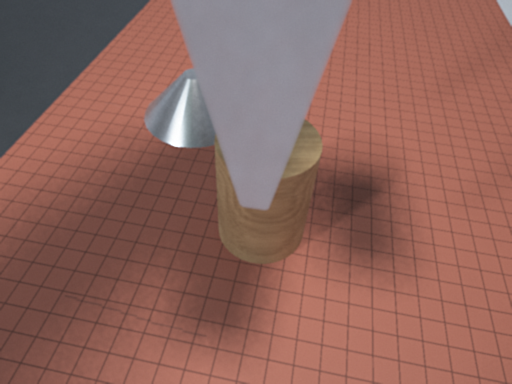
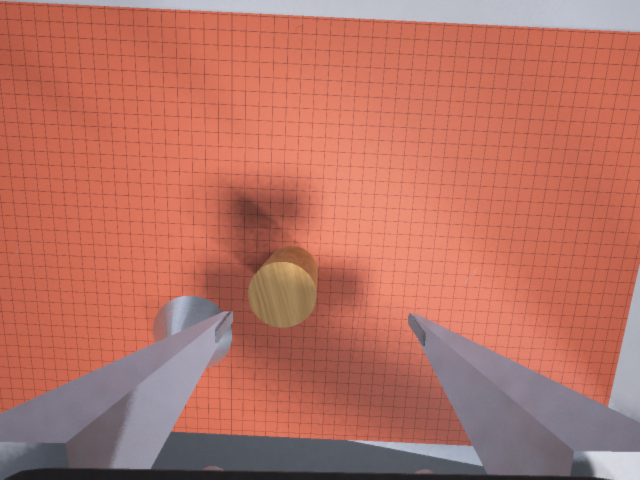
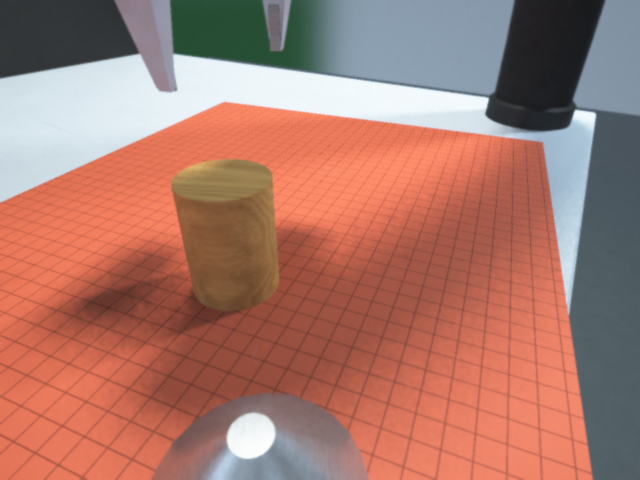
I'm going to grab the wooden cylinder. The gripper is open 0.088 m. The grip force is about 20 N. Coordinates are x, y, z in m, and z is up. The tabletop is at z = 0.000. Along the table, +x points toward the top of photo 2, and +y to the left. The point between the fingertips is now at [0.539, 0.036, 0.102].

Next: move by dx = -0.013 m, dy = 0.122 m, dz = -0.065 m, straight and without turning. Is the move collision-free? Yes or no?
No

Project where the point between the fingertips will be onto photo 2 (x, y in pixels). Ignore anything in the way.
[156, 297]
